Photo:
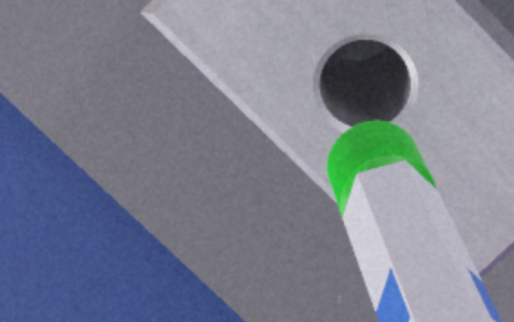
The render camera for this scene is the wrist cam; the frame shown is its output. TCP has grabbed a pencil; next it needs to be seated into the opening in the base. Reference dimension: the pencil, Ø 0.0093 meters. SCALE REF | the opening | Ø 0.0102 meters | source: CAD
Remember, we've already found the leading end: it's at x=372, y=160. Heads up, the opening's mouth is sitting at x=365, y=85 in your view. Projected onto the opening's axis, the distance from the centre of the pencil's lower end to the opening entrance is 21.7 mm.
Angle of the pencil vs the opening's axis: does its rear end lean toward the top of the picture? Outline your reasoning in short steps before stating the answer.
Leading end at x=372, y=160
30 mm back along its center line: x=428, y=295
If it were straight, that would be at x=385, y=252
The difference has a component of 46.3 px toward the bottom of the picture
At about 11.34 px/mm, that's 46.3 / 11.34 = 4.1 mm
Its rear end leans asin(4.1 / 30) = 8° that way, so its leading end points toward the top of the picture
Answer: no

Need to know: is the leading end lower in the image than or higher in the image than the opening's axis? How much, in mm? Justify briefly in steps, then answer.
Leading end at x=372, y=160, opening at x=365, y=85
Gap along the axis ≈ 21.7 mm
Pushed straight in, it lands at x=364, y=111
Its miss has a component of 25.2 px toward the bottom of the picture
Scale that way ≈ 8.8 px/mm
Offset = 25.2 / 8.8 = 2.9 mm
Answer: 2.9 mm lower

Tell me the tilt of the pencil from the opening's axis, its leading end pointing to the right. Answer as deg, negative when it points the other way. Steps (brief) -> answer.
Leading end at x=372, y=160
30 mm back along its center line: x=428, y=295
If it were straight, that would be at x=385, y=252
The difference has a component of 43.7 px to the right
At about 11.92 px/mm, that's 43.7 / 11.92 = 3.7 mm
Its rear end leans asin(3.7 / 30) = 7° that way, so its leading end points to the left
Answer: -7
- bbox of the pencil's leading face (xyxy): [335, 126, 408, 194]
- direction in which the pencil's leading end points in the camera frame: [-0.19, -0.39, 0.90]
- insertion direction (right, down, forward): [-0.07, -0.27, 0.96]
